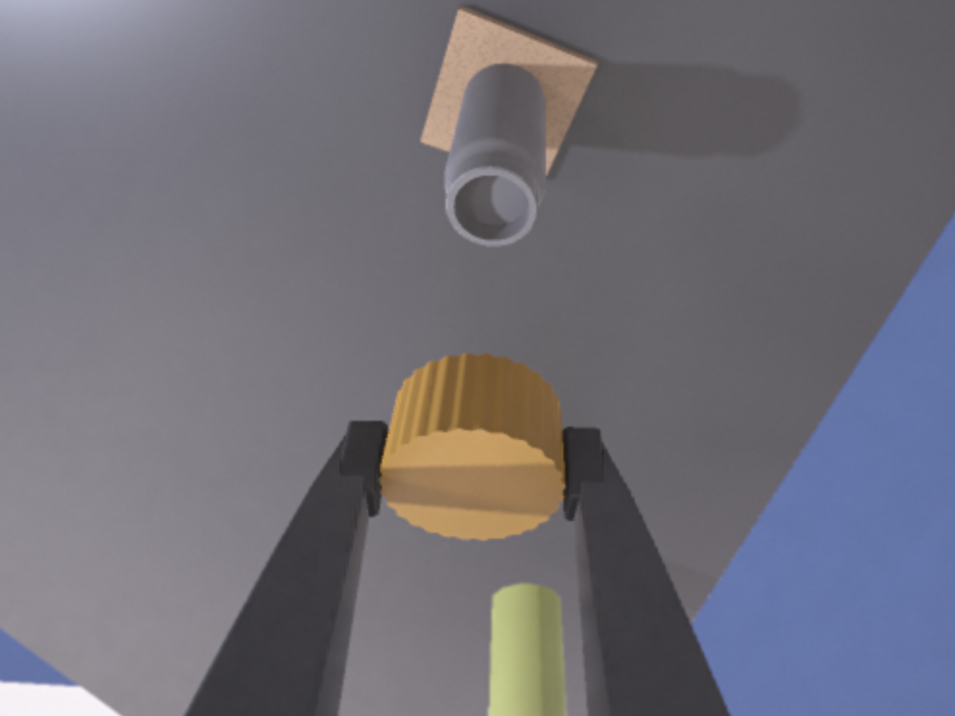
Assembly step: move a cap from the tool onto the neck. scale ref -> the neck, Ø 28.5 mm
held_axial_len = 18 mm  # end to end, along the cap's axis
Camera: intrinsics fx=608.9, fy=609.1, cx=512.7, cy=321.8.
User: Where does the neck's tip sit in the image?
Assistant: (491, 209)

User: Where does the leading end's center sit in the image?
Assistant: (478, 413)

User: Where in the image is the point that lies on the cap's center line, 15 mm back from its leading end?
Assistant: (473, 474)

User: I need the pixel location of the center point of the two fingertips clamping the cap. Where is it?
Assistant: (475, 436)

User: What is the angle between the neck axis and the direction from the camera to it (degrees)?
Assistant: 33°

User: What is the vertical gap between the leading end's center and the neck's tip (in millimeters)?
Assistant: 82 mm

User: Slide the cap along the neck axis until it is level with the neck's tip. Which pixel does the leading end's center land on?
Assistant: (500, 198)

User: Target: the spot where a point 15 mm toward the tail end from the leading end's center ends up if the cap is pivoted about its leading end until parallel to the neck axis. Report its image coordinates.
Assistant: (471, 477)

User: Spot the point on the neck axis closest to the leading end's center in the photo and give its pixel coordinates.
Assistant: (465, 425)

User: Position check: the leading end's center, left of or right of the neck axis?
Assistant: right

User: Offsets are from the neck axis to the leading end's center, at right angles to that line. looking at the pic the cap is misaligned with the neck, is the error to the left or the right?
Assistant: to the right

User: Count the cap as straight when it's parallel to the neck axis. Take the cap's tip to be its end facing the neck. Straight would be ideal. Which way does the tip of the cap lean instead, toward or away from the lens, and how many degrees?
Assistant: Away from the lens, 3°

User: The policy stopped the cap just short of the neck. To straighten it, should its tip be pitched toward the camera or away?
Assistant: Its tip should be pitched toward the camera.

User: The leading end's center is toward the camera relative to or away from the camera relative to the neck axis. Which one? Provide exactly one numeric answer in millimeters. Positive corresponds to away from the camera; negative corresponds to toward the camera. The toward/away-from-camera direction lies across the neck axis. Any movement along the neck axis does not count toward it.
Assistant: -4
